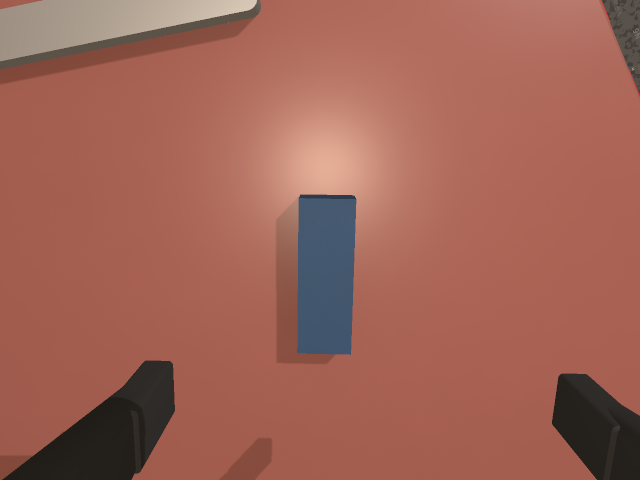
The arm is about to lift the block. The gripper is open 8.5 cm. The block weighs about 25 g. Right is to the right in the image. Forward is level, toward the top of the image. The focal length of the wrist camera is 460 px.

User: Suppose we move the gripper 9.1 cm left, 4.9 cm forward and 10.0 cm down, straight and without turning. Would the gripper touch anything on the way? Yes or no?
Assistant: No

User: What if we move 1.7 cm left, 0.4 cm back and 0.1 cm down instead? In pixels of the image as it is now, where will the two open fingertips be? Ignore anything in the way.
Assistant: (105, 400) and (475, 411)

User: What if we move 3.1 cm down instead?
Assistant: (209, 332) and (502, 341)

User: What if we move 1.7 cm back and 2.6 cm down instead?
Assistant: (207, 395) and (504, 404)

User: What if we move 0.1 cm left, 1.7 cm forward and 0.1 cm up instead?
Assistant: (165, 317) and (562, 330)
